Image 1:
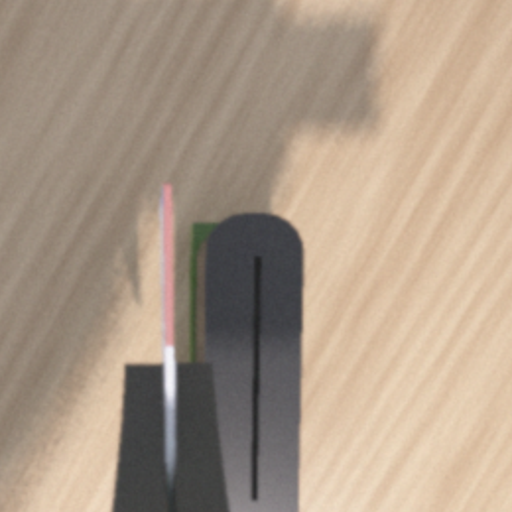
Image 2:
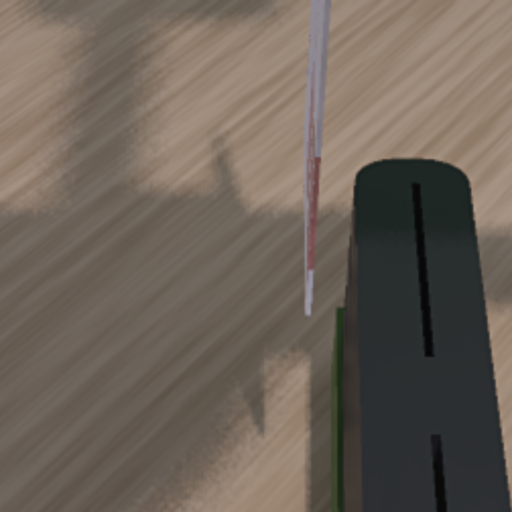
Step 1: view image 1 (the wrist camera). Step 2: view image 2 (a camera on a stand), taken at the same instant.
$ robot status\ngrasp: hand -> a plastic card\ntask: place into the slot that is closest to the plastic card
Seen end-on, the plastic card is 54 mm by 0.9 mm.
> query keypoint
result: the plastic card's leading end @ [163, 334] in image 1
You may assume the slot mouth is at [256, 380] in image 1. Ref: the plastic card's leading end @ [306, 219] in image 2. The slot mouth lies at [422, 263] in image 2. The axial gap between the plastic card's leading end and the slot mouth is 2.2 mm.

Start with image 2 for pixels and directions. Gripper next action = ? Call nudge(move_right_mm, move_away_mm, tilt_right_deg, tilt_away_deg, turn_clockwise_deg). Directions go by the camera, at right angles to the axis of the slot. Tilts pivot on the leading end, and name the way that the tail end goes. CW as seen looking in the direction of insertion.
nudge(21.1, -8.7, 0, 4, 1)
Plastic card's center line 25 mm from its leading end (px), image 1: [164, 352]
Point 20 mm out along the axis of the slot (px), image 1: [269, 391]
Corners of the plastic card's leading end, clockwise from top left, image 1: [159, 214], [164, 214], [167, 449], [163, 449]
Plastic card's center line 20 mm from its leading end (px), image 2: [312, 126]
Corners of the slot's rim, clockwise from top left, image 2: [411, 185], [420, 185], [434, 354], [424, 354]
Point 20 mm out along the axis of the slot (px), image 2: [433, 164]
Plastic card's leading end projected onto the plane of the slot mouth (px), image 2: [306, 230]
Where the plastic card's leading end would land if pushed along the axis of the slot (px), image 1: [163, 334]
